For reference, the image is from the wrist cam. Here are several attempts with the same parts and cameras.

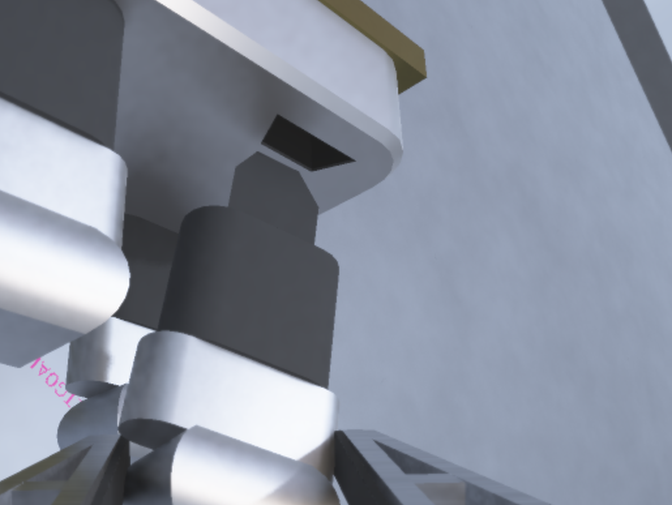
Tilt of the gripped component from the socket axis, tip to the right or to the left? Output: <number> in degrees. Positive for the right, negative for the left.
+7

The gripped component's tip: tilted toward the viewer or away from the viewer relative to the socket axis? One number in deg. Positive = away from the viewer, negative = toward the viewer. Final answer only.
+8

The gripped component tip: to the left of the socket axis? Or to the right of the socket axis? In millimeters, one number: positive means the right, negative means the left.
-5
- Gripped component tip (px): (274, 165)
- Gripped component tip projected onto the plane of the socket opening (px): (274, 150)
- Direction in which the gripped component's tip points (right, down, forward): [0.17, -0.86, 0.49]

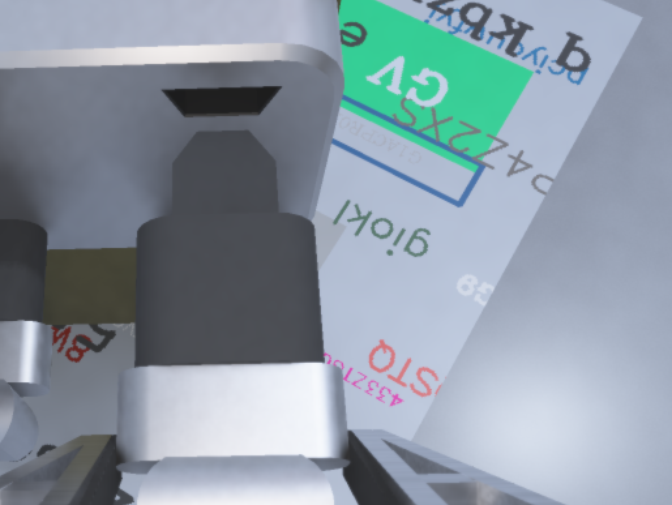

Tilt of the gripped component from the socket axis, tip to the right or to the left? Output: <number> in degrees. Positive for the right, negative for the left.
0

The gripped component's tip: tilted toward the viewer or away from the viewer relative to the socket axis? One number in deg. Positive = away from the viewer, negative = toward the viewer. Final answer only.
0

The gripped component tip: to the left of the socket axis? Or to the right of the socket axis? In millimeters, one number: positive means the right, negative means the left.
0
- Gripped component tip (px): (222, 135)
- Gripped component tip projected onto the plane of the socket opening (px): (221, 102)
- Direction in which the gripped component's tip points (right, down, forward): [-0.01, -0.94, 0.35]

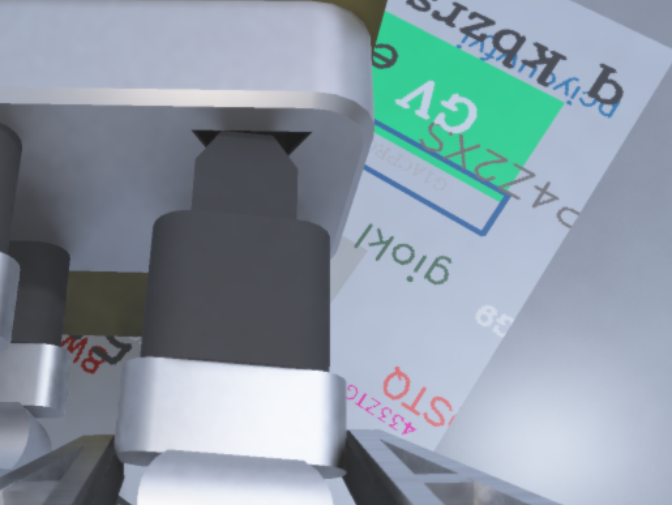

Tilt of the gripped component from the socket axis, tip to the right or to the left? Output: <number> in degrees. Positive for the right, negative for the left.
+1

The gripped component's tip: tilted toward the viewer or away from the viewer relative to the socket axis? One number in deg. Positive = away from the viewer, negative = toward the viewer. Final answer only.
+1

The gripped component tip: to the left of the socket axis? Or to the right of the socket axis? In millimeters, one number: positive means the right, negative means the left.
-1
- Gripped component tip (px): (246, 138)
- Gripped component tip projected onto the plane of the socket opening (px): (246, 136)
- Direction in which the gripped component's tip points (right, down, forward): [0.07, -0.93, 0.36]
